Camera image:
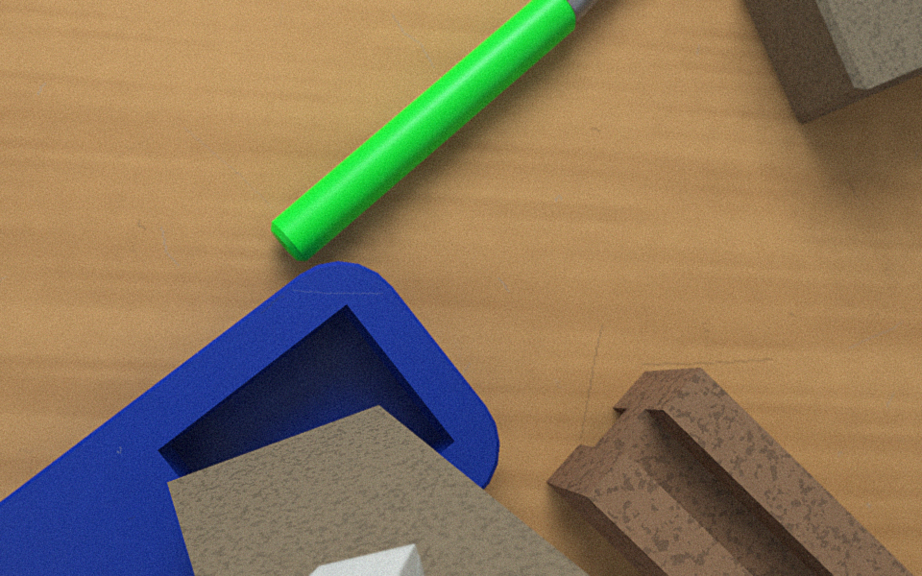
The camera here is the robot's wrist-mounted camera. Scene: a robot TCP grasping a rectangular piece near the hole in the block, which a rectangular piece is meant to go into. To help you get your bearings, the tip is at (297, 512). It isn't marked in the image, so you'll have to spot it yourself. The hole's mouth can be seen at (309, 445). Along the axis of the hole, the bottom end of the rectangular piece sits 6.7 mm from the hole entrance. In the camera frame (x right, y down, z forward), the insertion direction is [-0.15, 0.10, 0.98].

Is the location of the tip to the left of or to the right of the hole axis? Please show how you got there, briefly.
Tip at (297, 512), hole at (309, 445)
Gap along the axis ≈ 6.7 mm
Pushed straight in, it lands at (297, 507)
Its miss has a component of 11.0 px to the left
Scale that way ≈ 6.7 px/mm
Offset = 11.0 / 6.7 = 1.6 mm
Final answer: left
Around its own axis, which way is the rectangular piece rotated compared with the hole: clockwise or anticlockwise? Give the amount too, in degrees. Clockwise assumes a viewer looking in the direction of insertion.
clockwise, 20°
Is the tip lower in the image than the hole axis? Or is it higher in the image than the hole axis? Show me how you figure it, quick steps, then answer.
Tip at (297, 512), hole at (309, 445)
Gap along the axis ≈ 6.7 mm
Pushed straight in, it lands at (297, 507)
Its miss has a component of 61.3 px toward the bottom of the picture
Scale that way ≈ 6.71 px/mm
Offset = 61.3 / 6.71 = 9.1 mm
Final answer: lower
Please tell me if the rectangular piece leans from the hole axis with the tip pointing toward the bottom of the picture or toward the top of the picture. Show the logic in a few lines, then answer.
Tip at (297, 512)
10 mm back along its center line: (312, 536)
If it were straight, that would be at (296, 520)
The difference has a component of 16.1 px toward the bottom of the picture
At about 7.55 px/mm, that's 16.1 / 7.55 = 2.1 mm
Its tail end leans asin(2.1 / 10) = 12° that way, so its tip points toward the top of the picture
Final answer: up
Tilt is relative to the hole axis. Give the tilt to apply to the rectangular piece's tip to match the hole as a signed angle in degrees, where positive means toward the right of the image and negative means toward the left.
+12°
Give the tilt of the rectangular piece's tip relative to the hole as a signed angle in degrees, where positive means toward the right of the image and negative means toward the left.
-12°
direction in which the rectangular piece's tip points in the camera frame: [-0.35, -0.12, 0.93]
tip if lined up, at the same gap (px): (309, 448)
